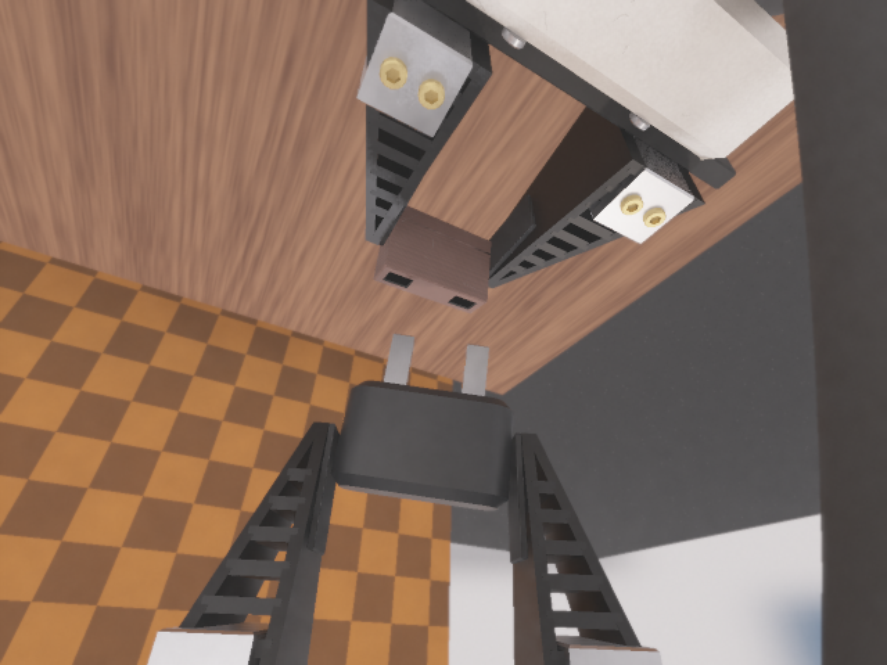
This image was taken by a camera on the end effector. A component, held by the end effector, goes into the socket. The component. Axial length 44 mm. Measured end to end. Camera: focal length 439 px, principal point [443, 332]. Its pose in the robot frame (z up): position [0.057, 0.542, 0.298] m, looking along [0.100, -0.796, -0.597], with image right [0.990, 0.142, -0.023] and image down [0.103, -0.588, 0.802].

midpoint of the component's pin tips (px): [441, 342]
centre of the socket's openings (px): [431, 292]
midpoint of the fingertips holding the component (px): [425, 436]
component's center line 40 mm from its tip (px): [420, 481]
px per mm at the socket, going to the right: 3.3
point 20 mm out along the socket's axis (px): [423, 352]
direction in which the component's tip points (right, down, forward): [0.13, -0.89, 0.44]
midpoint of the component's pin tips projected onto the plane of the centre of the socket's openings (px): [446, 297]
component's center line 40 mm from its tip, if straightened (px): [425, 482]
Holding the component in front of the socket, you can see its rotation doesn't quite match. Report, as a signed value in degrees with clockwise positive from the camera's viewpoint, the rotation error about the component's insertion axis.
-25.5 degrees
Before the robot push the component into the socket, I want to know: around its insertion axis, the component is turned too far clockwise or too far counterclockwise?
Too far counterclockwise
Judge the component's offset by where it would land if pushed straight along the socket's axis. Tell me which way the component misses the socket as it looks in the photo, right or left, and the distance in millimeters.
Right, 4.8 millimeters
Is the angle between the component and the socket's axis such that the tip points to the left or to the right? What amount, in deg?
right, 1.9°
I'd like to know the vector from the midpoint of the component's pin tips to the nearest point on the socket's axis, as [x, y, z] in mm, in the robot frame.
[-4.9, 2.2, 0.2]
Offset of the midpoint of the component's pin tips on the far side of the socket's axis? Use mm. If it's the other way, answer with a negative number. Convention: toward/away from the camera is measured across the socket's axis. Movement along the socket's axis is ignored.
2.6
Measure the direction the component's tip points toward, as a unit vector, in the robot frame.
[0.08, 0.19, -0.98]
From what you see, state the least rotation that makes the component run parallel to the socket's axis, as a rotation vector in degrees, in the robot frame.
[1, 2, 0]
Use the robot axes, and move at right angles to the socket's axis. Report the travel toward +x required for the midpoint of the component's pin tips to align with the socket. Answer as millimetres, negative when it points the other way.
-4.9
